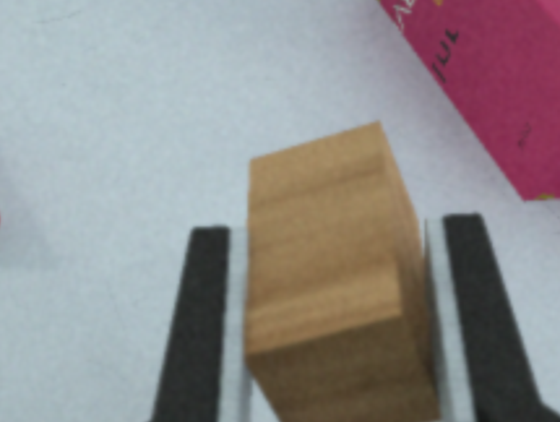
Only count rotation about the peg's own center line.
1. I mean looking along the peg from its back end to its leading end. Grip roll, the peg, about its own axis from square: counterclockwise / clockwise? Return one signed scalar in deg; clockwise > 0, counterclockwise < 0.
-17
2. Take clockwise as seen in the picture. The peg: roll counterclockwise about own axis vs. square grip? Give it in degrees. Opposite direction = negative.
17
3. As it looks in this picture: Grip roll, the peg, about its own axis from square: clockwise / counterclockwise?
Counterclockwise
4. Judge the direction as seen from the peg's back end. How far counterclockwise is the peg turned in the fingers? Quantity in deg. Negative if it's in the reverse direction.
17
